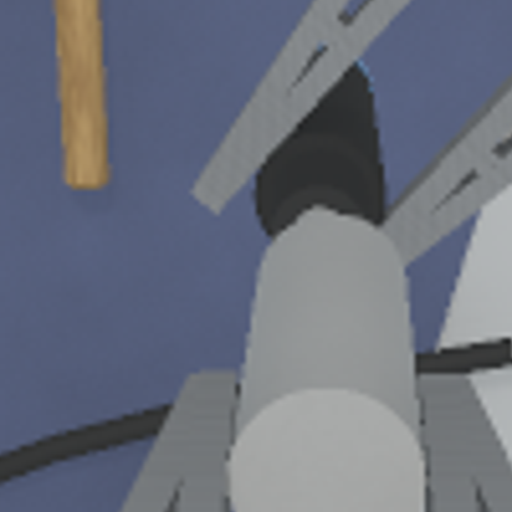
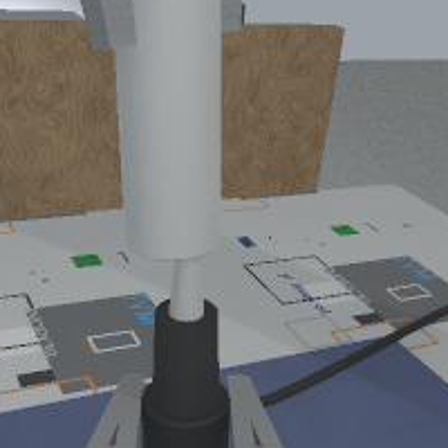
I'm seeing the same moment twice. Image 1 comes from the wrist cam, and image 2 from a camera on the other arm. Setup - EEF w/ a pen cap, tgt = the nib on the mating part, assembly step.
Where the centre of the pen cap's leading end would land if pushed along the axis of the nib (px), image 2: [172, 247]
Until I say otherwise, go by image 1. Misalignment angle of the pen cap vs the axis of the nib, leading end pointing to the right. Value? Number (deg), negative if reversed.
+1
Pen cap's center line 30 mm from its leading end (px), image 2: [167, 38]
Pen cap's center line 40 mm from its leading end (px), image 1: [327, 454]
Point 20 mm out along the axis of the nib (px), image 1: [317, 322]
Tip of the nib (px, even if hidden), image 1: [318, 261]
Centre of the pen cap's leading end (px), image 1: [332, 283]
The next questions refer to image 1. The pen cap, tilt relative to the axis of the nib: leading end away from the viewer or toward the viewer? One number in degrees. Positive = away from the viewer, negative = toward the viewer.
-3
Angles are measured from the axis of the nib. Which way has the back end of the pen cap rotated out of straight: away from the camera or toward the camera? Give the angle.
Away from the camera, 3°
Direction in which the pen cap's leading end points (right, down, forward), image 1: [0.02, -0.26, 0.97]
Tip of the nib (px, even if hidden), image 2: [187, 249]
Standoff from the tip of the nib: 0.10 cm
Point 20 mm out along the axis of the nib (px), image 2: [188, 121]
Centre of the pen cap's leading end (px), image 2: [172, 241]
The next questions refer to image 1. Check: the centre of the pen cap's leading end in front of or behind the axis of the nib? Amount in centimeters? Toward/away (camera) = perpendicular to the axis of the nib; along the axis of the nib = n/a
Behind, 0.19 cm
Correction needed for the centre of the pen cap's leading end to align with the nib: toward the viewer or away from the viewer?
Toward
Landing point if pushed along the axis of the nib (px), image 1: [332, 280]
